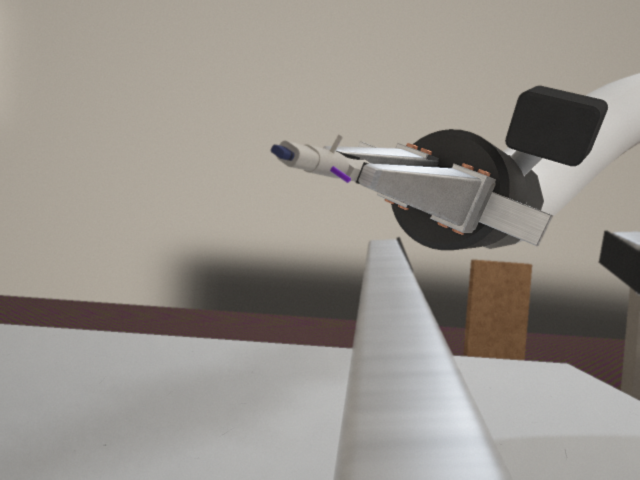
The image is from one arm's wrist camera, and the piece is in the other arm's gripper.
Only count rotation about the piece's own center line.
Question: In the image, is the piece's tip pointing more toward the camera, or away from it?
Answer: Toward
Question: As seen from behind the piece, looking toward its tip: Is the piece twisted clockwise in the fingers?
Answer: No
